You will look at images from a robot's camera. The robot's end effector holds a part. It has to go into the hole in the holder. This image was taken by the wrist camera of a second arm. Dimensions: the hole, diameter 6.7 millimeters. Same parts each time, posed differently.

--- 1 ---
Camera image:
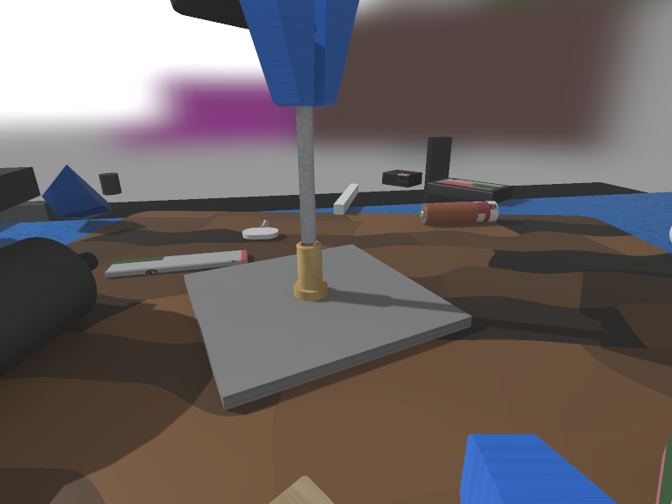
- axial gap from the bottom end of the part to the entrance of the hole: 0 mm

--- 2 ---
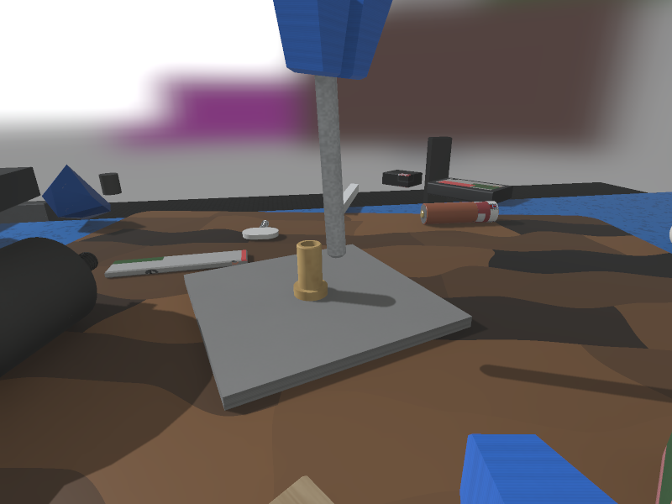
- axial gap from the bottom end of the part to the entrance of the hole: 7 mm

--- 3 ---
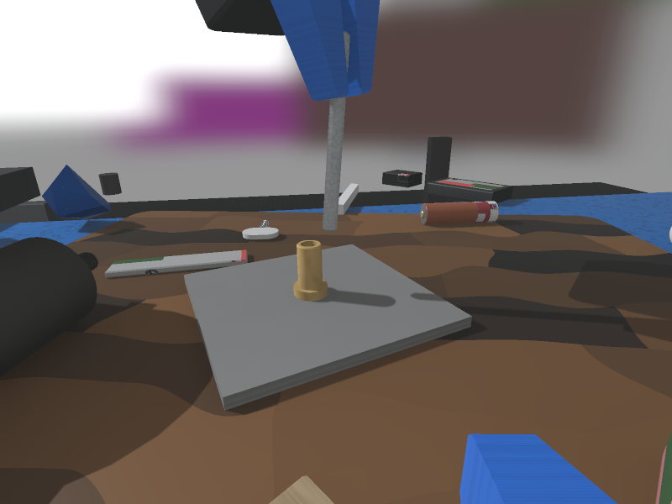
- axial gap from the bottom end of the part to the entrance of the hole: 3 mm

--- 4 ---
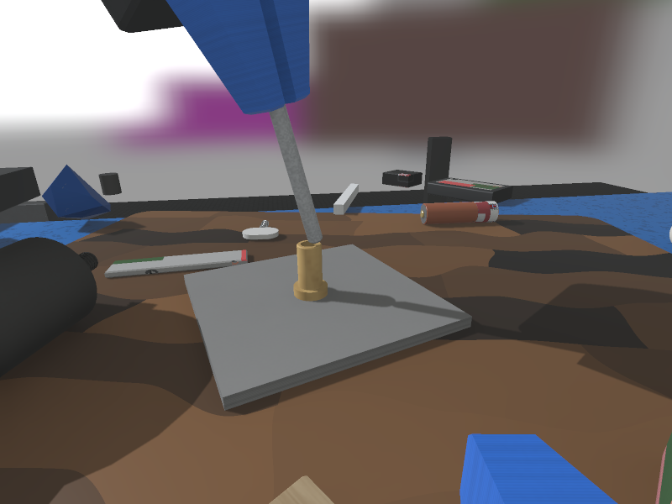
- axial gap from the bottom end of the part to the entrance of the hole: 2 mm
